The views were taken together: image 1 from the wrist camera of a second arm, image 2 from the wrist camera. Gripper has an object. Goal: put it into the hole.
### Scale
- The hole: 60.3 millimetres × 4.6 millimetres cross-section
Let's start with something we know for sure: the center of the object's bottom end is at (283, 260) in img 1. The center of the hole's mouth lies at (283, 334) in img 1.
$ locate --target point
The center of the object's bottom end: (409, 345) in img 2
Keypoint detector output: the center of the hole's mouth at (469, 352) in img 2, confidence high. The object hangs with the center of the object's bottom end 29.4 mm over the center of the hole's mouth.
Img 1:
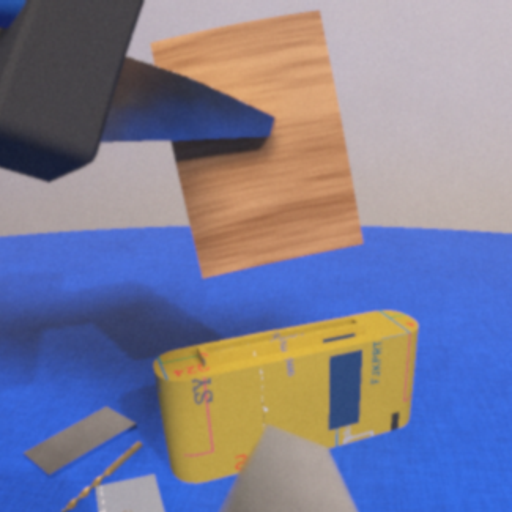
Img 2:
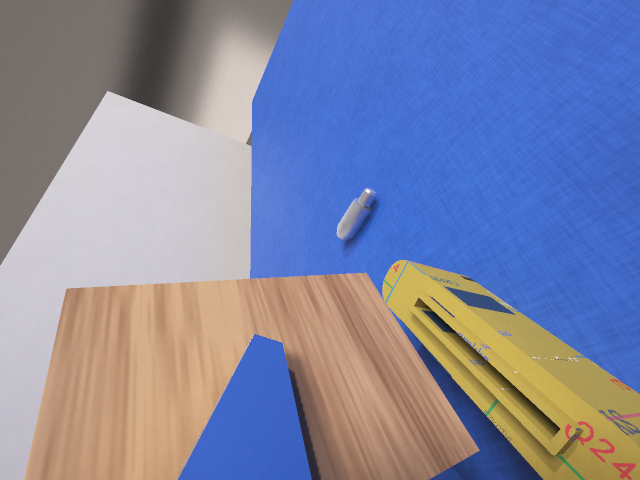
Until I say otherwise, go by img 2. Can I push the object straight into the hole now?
No. Tilt the object's rear end 12° toward the top of the picture, pivoting on its leading end. Turn it 16° counterclockwise, as seen from its rear end. Then push it straight in.
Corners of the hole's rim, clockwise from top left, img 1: (204, 347), (352, 318), (357, 322), (207, 352)
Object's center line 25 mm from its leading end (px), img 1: (269, 191)
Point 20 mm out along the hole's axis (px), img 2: (430, 349)
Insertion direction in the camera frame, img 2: [0.85, 0.22, 0.47]
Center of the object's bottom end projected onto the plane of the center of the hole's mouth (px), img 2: (470, 350)
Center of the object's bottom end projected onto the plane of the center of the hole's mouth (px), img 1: (285, 335)

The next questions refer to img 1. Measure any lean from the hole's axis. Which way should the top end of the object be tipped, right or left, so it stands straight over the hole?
It should be tipped right.

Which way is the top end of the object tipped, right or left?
It's tipped left.
